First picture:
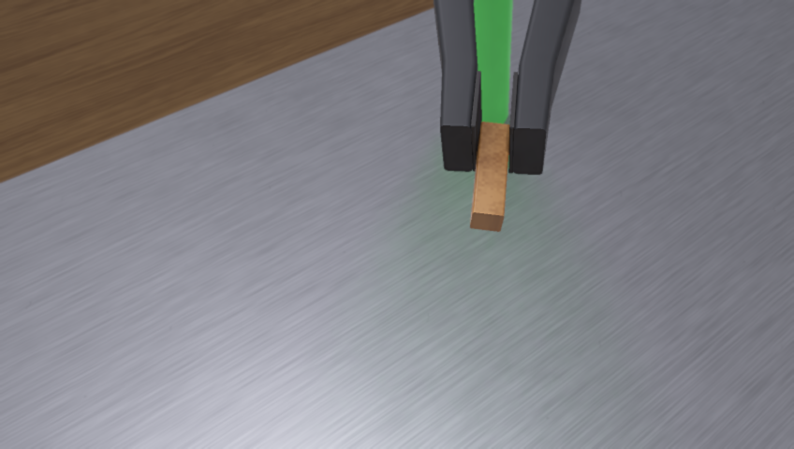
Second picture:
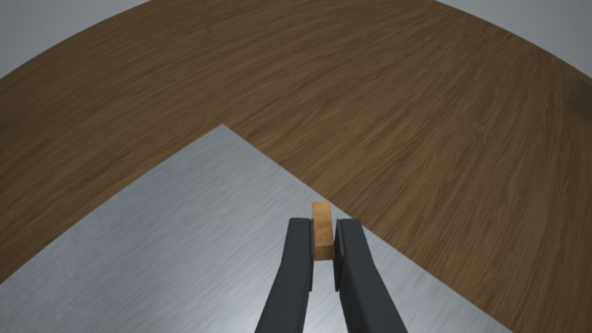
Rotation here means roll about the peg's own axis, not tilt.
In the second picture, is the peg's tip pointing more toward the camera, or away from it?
away

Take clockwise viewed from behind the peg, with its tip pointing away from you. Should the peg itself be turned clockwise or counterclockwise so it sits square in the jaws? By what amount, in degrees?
7° clockwise

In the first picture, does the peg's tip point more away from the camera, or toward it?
toward

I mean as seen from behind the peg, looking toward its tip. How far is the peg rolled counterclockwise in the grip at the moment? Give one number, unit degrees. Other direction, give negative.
7
